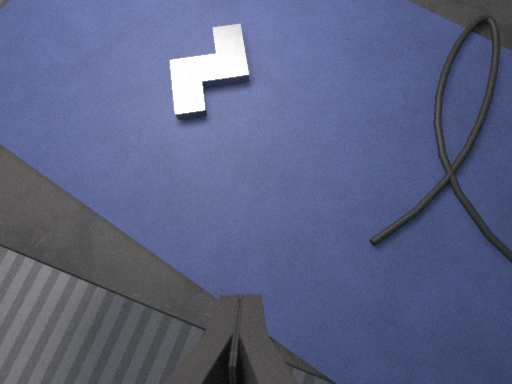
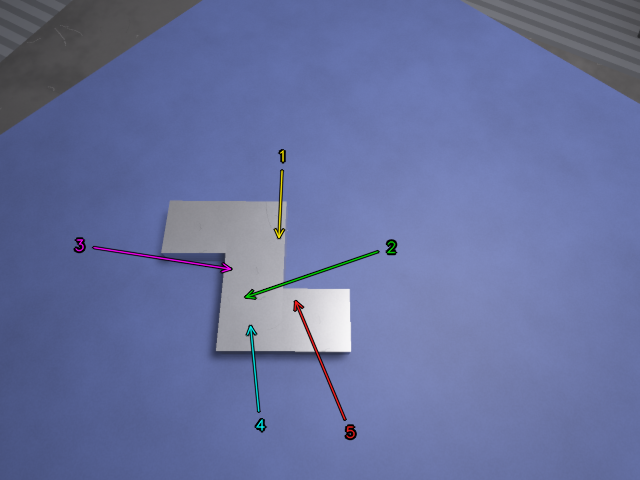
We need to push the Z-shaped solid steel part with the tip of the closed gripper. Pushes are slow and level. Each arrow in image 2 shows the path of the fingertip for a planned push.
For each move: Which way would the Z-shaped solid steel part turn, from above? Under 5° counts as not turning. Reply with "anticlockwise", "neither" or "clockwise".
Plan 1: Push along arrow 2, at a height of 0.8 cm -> clockwise
